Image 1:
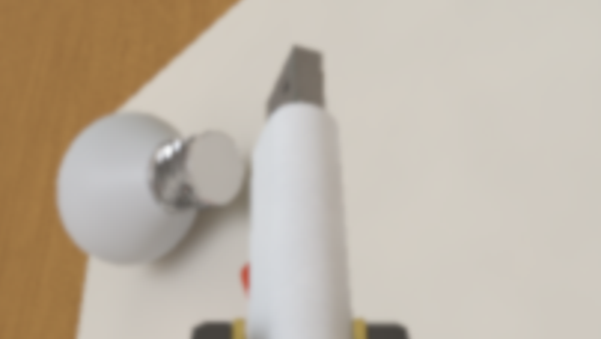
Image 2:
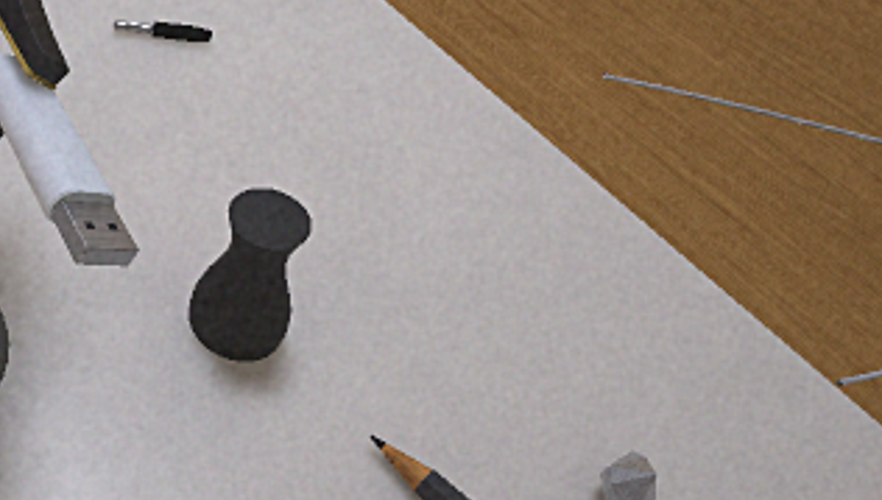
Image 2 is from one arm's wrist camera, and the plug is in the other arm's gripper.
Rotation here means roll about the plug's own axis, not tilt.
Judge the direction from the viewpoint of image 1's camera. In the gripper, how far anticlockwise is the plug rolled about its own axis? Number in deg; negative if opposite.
-21
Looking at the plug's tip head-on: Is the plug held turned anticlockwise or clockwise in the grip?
Anticlockwise
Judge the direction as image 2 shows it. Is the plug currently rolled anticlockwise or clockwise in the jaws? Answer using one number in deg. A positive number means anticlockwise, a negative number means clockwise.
21
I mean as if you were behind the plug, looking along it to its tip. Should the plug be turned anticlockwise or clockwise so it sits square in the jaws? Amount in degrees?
21 degrees anticlockwise
